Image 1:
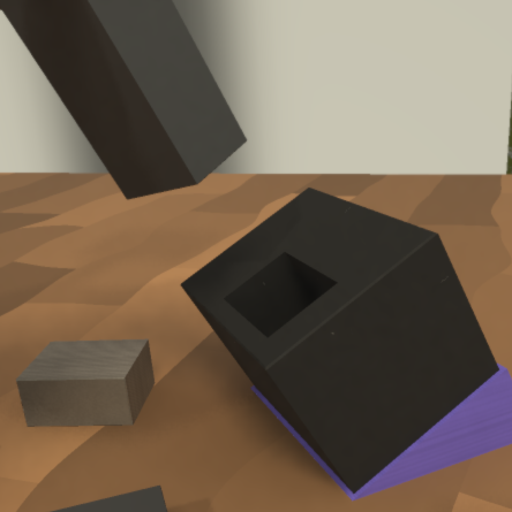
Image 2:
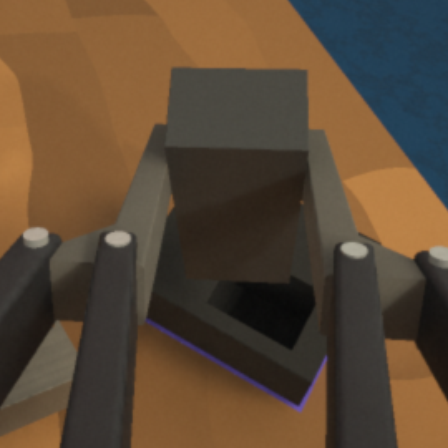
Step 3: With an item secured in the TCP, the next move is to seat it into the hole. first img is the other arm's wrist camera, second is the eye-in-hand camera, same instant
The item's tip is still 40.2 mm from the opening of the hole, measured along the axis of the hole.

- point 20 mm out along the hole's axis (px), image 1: (241, 236)
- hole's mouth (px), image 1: (276, 291)
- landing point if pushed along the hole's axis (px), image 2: (236, 285)
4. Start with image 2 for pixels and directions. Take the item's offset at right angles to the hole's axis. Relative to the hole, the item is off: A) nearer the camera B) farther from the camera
B
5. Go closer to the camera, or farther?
Closer.
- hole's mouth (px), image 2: (264, 297)
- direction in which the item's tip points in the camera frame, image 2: [0.08, 0.51, 0.85]
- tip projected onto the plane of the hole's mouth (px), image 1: (259, 283)
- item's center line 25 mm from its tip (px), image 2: (238, 213)
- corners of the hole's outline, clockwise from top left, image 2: (238, 246), (322, 291), (292, 351), (206, 302)
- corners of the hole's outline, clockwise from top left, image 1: (223, 298), (284, 251), (337, 282), (267, 338)
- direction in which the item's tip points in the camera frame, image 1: [0.45, 0.77, 0.45]
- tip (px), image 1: (185, 171)
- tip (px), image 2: (238, 248)
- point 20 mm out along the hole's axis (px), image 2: (267, 280)
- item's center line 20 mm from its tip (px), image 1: (145, 103)
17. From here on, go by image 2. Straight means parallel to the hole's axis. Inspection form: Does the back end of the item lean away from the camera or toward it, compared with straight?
The back end leans 4° away from the camera.
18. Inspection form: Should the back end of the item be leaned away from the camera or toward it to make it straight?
The back end should be leaned 4° toward the camera.
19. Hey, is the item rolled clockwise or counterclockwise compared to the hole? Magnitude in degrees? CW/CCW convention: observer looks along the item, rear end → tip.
27° counterclockwise
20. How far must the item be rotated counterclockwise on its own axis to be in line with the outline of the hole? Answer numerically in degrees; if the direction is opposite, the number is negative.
-27
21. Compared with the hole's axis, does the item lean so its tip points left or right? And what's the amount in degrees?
1° right
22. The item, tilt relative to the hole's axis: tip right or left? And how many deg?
1° right
